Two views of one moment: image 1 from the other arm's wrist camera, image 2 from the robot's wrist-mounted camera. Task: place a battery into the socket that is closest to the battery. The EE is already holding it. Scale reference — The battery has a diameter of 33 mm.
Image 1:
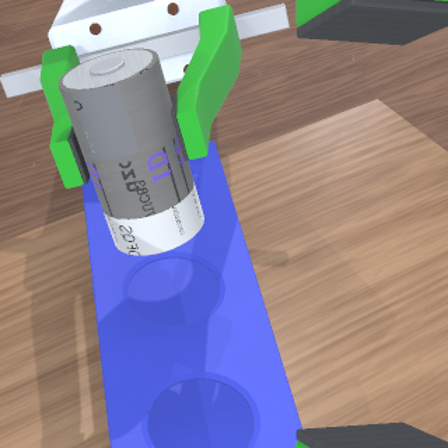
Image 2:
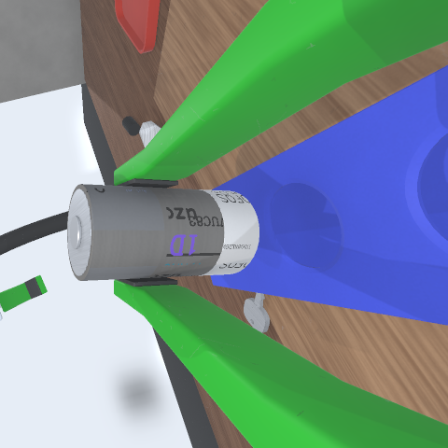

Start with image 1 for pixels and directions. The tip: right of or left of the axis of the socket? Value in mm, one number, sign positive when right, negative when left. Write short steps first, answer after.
Tip at (159, 229), socket at (173, 288)
Gap along the axis ≈ 30.2 mm
Pushed straight in, it lands at (161, 287)
Its miss has a component of 12.6 px left
Scale that way ≈ 2.64 px/mm
Offset = 12.6 / 2.64 = 4.8 mm
So: -4.8
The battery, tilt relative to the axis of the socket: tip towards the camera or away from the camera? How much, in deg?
Towards, 14°
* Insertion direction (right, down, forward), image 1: [-0.01, 0.72, 0.70]
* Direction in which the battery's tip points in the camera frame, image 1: [0.24, 0.83, 0.50]
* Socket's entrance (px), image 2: (297, 226)
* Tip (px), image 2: (224, 232)
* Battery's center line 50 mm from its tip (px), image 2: (107, 232)
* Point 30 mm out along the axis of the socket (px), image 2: (227, 244)
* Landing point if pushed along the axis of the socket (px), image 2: (296, 214)
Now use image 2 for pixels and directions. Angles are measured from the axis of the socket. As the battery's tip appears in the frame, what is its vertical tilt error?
Tip tilted down
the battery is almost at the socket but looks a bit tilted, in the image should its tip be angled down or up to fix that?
its tip should be angled up.
